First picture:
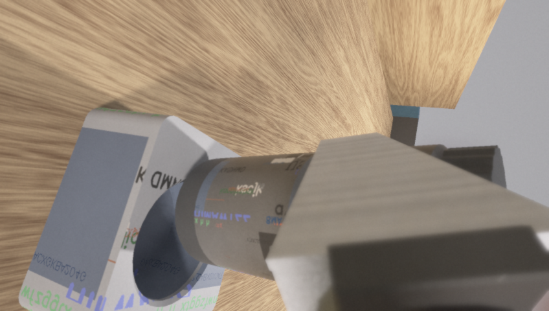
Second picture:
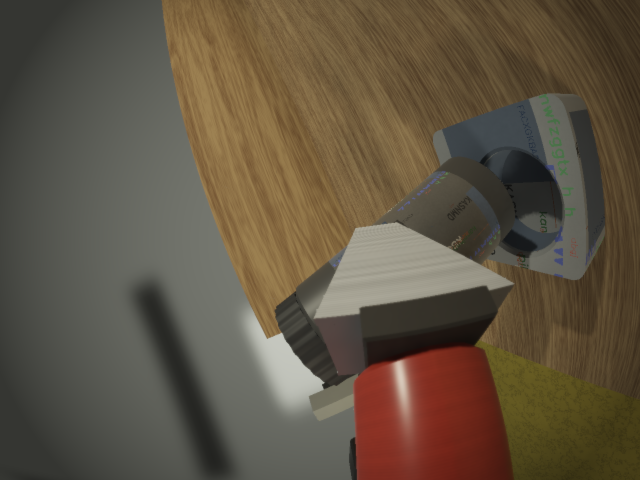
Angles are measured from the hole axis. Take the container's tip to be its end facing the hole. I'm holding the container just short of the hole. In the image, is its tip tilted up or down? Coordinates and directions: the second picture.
Up

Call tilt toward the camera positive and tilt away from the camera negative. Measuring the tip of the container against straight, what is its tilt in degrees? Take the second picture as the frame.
+12.1°

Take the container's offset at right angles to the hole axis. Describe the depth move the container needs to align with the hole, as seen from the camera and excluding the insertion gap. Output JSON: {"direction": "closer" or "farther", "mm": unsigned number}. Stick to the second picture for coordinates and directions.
{"direction": "closer", "mm": 14}

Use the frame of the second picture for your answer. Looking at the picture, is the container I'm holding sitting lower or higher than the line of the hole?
higher

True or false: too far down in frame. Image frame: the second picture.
False
